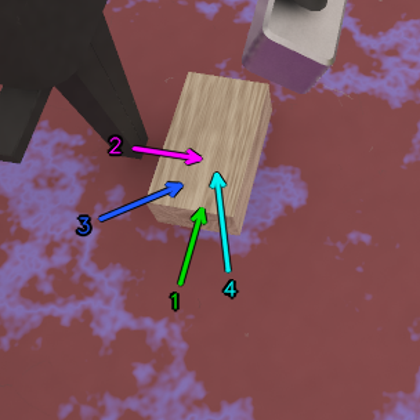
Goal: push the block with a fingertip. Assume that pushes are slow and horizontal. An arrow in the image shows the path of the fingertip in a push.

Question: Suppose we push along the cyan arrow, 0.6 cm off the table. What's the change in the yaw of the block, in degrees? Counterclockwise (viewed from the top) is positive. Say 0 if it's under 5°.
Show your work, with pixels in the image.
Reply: The push goes from (228, 270) to (216, 174).
In the image, it goes mostly up.
The center of mass is at (213, 152). Projected to the push's height, it's at (215, 157).
The push's line passes through the center of mass.
Pushing up, through the center of mass, slides it with almost no turn.
Answer: 0
